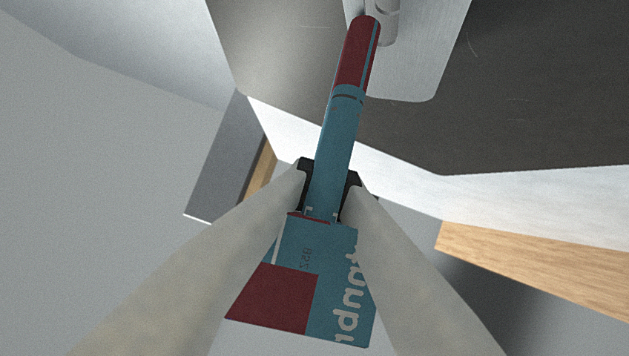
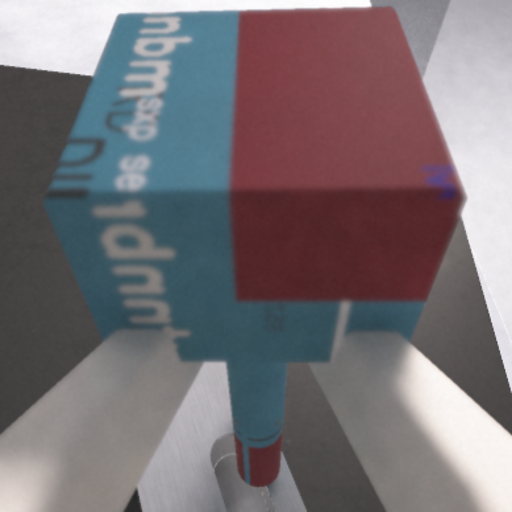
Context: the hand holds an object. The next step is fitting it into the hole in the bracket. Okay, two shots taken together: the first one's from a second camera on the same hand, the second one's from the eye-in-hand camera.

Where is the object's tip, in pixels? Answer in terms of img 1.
(359, 40)

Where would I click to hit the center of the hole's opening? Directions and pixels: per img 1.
(381, 18)

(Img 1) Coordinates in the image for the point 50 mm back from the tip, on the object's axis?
(338, 127)

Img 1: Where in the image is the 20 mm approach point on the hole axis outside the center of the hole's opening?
(372, 56)

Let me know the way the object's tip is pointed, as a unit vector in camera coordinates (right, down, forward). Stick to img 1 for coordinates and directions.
[0.24, -0.96, 0.12]

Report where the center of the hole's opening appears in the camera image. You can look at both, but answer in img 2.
(242, 486)

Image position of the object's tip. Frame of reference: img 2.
(258, 433)

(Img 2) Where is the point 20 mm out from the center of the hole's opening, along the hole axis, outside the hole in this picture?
(241, 465)

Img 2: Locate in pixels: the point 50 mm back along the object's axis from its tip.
(257, 364)

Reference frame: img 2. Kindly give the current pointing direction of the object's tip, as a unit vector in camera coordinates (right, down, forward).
[0.04, 0.64, 0.77]

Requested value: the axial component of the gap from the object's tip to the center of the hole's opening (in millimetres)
0 mm

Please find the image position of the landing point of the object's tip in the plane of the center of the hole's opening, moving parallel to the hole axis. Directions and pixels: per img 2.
(258, 433)

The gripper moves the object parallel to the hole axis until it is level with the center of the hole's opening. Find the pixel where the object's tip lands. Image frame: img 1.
(359, 40)

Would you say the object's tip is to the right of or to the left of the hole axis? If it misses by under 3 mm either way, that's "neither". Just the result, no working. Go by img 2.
right

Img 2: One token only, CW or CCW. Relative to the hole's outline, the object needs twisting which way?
CCW

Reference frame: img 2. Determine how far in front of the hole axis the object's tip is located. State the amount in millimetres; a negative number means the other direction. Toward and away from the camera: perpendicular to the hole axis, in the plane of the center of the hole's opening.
-19
